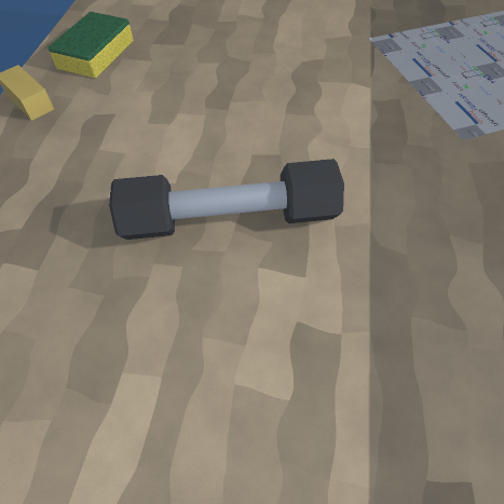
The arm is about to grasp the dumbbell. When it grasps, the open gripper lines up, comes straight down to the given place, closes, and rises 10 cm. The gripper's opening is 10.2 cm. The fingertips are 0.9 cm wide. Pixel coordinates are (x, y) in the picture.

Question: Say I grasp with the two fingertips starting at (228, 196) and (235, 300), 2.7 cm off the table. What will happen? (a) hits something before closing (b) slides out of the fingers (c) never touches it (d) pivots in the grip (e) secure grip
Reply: a
